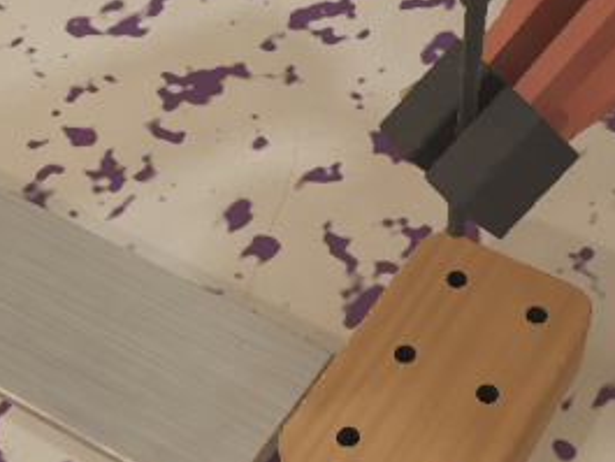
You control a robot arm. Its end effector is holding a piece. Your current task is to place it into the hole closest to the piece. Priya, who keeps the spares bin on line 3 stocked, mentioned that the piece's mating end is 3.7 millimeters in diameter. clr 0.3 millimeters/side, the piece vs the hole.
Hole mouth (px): [456, 279]
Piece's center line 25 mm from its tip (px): [465, 132]
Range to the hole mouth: 21.3 cm
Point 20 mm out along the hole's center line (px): [459, 212]
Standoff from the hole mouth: 16.6 mm
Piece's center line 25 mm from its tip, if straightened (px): [459, 133]
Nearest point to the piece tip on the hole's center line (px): [458, 224]
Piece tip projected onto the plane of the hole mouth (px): [454, 285]
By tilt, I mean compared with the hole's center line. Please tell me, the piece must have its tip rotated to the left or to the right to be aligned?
To the right.
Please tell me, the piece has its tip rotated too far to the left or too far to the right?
Too far to the left.
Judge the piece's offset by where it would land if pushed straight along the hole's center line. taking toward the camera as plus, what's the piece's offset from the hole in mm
+1.4 mm
